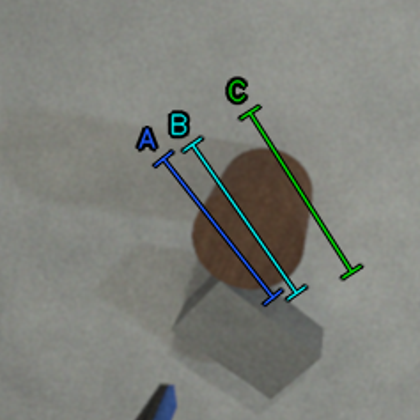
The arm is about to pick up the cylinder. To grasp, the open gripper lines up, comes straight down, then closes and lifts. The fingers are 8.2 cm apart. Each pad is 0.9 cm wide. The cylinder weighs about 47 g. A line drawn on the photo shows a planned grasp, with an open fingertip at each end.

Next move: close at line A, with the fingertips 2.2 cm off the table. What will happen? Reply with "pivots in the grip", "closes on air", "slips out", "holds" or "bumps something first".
slips out
